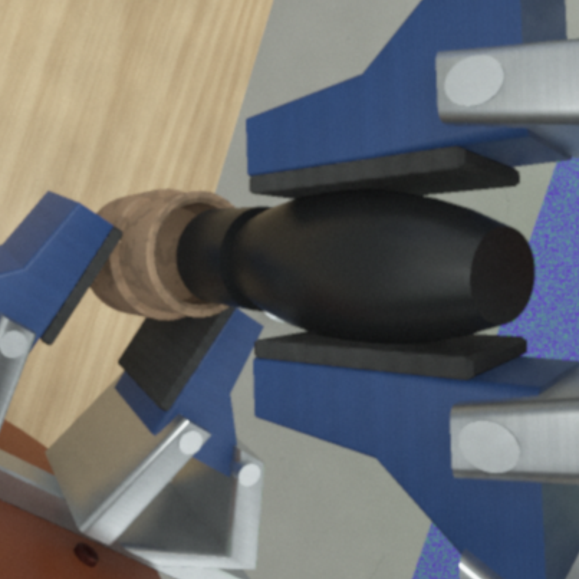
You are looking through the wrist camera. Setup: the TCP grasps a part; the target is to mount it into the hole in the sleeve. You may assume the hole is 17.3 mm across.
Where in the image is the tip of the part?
x=214, y=255
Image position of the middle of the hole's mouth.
x=202, y=253
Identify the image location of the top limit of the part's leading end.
x=214, y=211
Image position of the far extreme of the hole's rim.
x=245, y=253
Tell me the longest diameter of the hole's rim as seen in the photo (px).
103
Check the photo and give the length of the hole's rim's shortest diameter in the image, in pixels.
86
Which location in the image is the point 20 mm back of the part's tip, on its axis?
x=303, y=261
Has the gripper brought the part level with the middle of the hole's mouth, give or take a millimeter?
yes
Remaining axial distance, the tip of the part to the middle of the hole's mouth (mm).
0.5 mm
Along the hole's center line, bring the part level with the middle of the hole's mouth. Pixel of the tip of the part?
x=212, y=255
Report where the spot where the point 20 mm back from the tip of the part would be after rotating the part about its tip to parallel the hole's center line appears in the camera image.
x=302, y=254
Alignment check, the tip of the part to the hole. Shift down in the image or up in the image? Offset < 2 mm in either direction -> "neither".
neither
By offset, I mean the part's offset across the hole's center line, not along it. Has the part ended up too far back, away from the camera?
Yes
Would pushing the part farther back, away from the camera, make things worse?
Yes
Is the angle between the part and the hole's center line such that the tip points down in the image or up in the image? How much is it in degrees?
3° up
